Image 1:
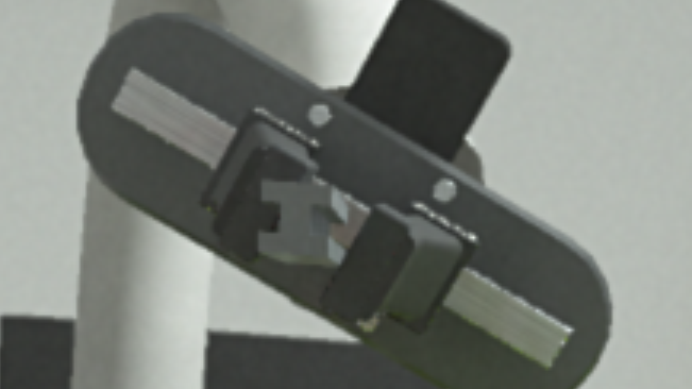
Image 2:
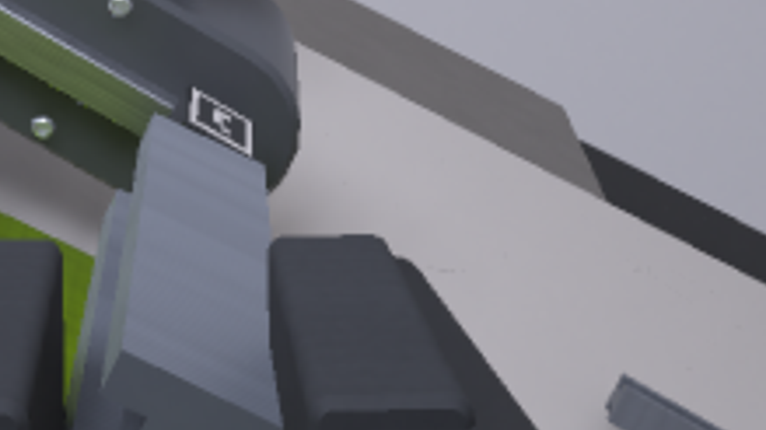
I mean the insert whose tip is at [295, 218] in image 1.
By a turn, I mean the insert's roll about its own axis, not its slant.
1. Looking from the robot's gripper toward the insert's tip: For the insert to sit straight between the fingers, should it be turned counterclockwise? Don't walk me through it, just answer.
Yes
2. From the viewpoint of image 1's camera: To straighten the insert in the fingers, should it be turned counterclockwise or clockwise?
Clockwise
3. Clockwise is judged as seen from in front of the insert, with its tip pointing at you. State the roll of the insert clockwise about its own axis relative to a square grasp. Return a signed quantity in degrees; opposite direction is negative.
-26
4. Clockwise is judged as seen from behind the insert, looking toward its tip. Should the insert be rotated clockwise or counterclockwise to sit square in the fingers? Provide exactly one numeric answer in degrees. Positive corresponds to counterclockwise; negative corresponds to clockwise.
+26
